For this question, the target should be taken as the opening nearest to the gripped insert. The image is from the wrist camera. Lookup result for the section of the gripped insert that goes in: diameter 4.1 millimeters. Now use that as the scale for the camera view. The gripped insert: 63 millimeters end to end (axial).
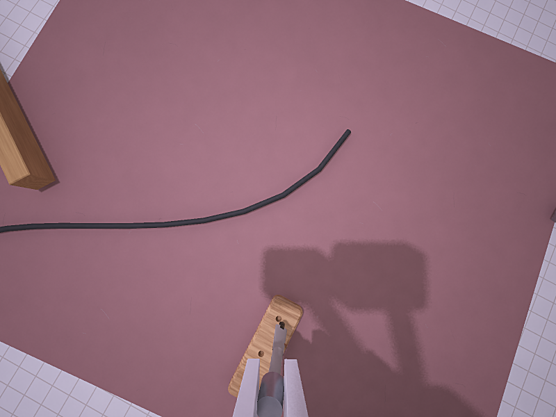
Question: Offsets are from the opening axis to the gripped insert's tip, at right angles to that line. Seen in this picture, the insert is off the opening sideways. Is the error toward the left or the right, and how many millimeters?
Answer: Toward the right, 2 mm
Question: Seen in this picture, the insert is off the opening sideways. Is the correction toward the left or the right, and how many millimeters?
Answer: Toward the left, 2 mm
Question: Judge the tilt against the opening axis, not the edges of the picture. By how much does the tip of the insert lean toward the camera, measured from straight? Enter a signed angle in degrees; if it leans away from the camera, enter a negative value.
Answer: 7.8°
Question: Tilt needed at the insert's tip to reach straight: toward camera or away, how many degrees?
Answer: Away, 7.8°
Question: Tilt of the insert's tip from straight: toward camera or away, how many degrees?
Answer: Toward, 7.8°
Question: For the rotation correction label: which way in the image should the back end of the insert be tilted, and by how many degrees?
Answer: Right, 6.7°
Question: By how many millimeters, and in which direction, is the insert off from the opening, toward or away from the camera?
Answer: 1 mm away from the camera
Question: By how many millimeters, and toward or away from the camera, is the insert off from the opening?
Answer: 1 mm away from the camera.
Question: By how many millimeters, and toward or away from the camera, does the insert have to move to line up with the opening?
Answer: 1 mm toward the camera.
